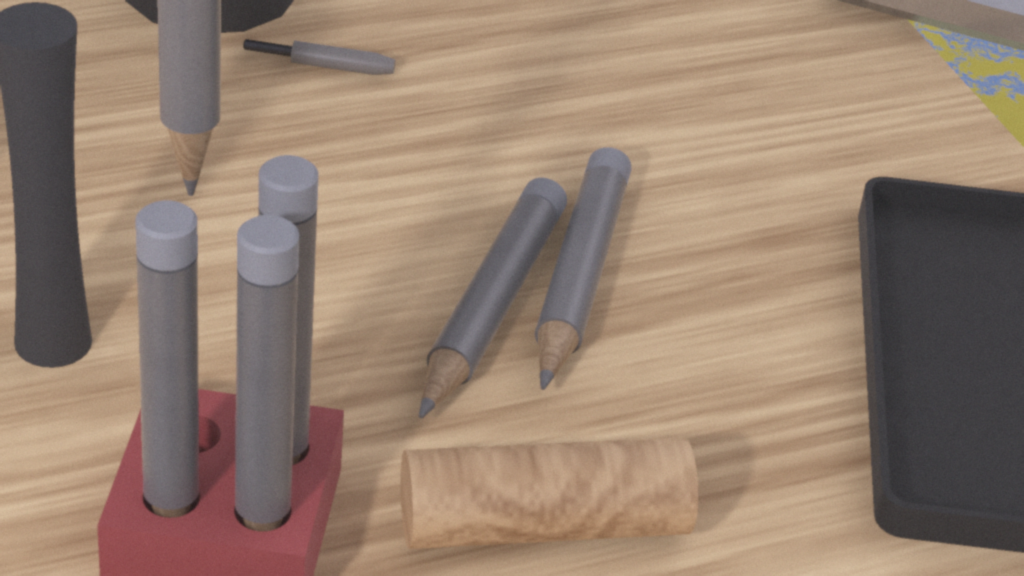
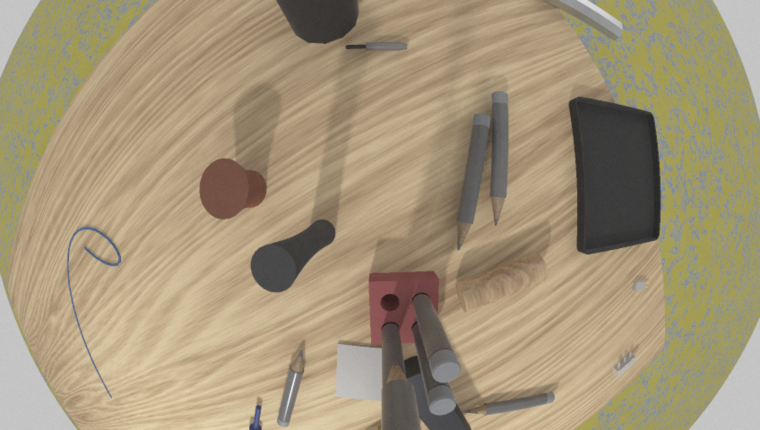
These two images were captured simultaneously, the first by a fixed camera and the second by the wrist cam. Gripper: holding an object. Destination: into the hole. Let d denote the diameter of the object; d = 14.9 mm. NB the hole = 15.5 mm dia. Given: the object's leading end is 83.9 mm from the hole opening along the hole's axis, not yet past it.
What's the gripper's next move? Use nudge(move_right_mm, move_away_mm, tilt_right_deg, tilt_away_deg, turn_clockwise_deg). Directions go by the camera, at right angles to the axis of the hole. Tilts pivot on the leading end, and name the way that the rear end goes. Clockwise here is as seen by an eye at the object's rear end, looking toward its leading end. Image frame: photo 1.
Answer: nudge(0.0, -0.2, 0, 0, 0)
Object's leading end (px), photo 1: [190, 194]
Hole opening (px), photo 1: [192, 434]
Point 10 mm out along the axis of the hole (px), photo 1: [192, 407]
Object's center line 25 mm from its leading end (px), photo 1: [190, 114]
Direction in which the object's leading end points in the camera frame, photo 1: [-0.08, 0.76, 0.64]
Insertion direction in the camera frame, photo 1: [-0.08, 0.76, 0.64]
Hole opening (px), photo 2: [390, 302]
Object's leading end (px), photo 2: [395, 362]
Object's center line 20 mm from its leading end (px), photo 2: [397, 385]
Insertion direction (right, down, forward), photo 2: [0.00, -0.08, 1.00]
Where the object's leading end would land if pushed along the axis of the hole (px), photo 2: [390, 302]
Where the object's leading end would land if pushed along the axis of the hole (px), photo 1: [192, 433]

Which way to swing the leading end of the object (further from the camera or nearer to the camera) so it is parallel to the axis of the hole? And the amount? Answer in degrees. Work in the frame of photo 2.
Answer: 0°
